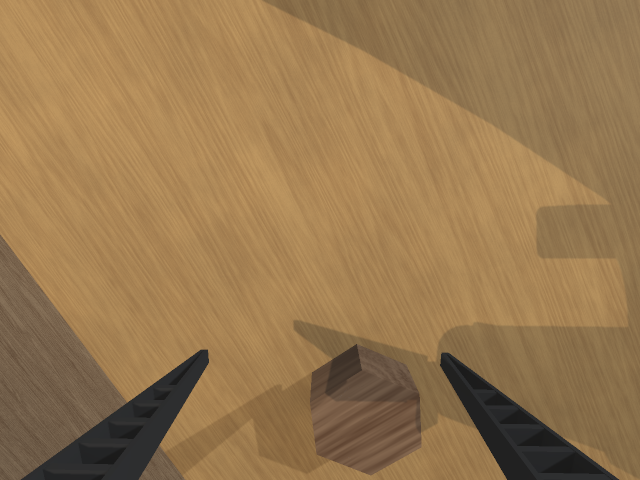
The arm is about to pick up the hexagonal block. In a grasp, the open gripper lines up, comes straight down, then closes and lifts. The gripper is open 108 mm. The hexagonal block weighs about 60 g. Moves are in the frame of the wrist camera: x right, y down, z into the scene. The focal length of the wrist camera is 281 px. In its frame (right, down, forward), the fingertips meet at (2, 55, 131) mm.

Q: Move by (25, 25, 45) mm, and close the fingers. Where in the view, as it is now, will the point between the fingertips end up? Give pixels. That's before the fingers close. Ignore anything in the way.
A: (363, 368)

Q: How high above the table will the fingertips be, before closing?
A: 16 mm

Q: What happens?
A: It slips out as the fingers close.
